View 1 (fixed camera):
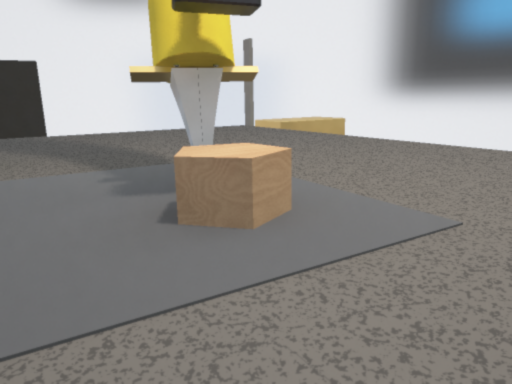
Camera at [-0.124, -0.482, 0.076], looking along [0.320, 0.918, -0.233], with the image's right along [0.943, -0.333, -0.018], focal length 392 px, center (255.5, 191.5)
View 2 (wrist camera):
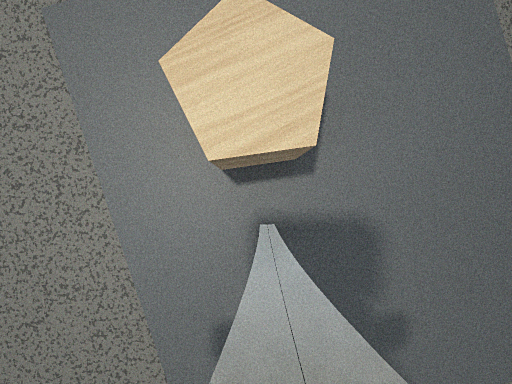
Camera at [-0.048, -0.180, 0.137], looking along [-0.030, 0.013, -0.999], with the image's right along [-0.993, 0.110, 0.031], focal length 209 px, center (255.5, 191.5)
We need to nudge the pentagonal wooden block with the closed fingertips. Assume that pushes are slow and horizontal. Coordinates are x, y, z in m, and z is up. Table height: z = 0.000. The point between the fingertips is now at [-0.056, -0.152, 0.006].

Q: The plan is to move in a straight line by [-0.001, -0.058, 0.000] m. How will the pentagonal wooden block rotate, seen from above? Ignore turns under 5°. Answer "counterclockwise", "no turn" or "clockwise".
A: no turn
